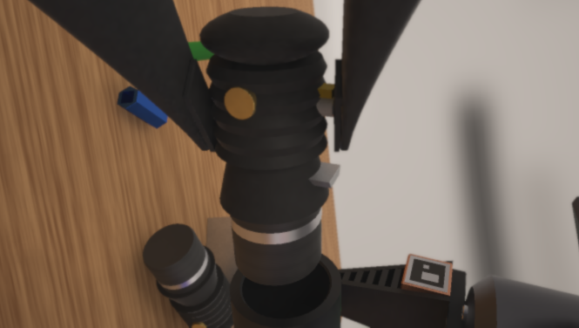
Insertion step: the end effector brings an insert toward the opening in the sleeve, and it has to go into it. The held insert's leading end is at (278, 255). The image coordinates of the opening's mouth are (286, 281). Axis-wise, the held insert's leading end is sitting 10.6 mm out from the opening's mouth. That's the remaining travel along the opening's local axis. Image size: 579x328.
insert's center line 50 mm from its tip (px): (270, 109)
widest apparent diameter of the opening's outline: 88 px
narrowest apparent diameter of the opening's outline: 63 px
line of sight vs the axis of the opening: 47 degrees
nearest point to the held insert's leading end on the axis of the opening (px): (284, 256)
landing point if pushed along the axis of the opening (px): (280, 281)
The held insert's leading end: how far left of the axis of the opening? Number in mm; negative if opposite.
2
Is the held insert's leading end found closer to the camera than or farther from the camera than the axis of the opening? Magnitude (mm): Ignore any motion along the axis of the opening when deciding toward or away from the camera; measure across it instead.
farther, 1 mm
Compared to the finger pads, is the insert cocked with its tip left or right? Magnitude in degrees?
0 degrees
